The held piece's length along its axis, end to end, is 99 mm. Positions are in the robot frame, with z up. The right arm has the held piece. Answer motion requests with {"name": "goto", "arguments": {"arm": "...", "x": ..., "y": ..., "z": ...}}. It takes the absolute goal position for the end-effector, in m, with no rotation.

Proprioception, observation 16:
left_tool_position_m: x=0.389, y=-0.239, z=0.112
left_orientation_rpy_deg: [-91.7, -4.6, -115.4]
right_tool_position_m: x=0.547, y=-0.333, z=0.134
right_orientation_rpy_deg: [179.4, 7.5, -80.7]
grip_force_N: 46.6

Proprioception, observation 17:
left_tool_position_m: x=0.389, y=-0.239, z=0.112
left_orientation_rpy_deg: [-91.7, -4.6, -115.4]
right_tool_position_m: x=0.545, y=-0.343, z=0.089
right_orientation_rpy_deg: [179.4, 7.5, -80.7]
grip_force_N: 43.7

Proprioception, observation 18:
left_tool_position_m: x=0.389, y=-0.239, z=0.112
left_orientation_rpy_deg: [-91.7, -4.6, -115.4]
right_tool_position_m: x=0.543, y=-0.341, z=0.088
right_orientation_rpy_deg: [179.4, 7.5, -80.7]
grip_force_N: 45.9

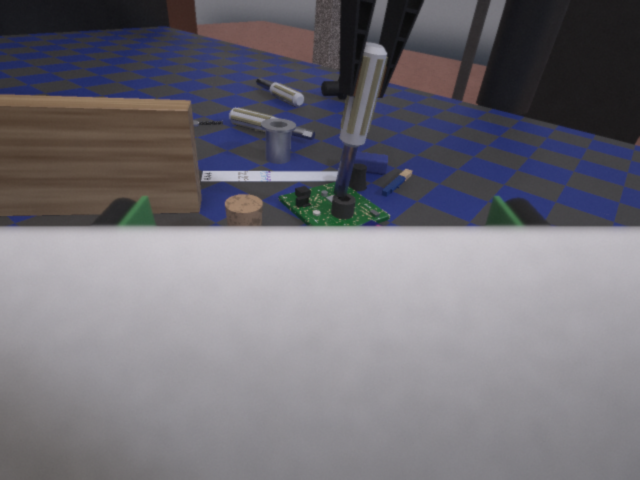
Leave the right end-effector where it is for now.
{"name": "goto", "arguments": {"arm": "right", "x": 0.543, "y": -0.341, "z": 0.088}}
